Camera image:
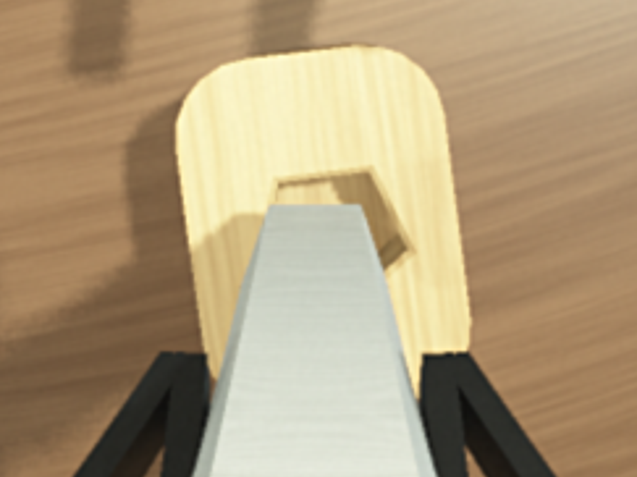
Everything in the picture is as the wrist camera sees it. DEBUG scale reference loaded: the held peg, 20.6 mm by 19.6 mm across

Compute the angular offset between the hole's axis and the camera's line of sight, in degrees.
10°
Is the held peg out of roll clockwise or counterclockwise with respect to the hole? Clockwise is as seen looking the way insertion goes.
Clockwise
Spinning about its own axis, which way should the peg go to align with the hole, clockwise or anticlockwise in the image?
It should go anticlockwise.
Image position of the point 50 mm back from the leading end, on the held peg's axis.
(314, 381)
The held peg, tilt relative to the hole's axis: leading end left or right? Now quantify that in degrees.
0°
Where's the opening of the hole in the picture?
(331, 238)
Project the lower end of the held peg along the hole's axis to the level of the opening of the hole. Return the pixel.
(315, 243)
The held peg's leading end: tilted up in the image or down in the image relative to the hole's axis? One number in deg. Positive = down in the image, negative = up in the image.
-2
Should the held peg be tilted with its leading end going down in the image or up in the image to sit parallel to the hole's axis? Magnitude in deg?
Down, 2°
